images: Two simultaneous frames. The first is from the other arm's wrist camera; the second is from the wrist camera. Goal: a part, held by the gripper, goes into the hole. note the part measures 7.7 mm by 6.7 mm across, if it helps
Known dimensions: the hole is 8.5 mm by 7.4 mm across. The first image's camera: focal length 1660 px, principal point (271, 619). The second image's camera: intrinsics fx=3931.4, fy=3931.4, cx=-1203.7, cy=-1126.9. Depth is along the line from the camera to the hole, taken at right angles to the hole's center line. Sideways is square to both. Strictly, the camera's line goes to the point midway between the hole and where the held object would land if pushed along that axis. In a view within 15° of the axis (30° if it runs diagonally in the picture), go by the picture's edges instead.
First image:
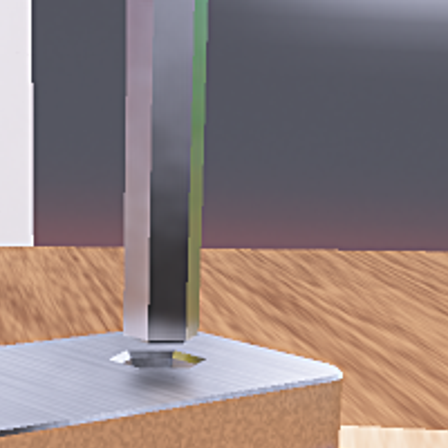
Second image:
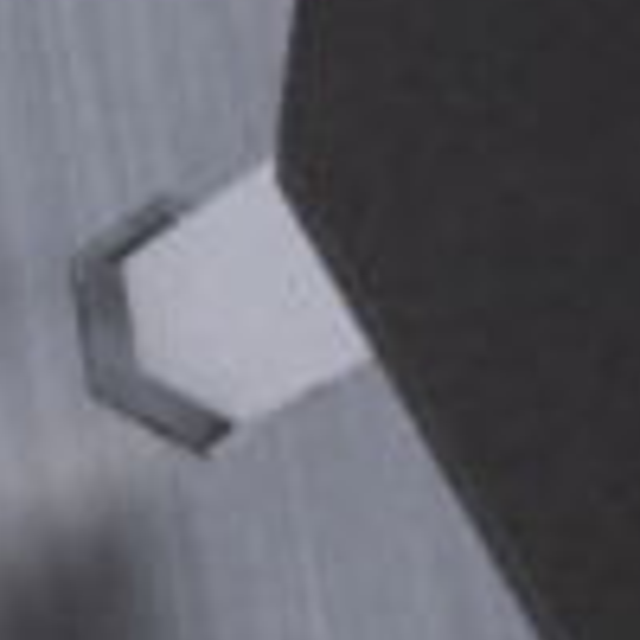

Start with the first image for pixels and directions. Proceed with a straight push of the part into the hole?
Yes. It's lined up and straight, so guide it straight in.
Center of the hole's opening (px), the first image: (158, 359)
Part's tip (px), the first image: (161, 338)
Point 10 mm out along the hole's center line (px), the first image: (159, 259)
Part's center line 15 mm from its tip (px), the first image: (164, 185)
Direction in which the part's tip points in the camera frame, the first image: [-0.04, 0.94, 0.35]
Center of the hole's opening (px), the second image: (192, 326)
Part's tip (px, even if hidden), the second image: (217, 317)
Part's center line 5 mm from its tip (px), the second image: (259, 291)
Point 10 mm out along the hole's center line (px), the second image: (277, 274)
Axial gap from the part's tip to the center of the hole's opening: 2 mm
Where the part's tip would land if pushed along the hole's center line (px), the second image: (200, 328)
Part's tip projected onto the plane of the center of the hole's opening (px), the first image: (160, 358)
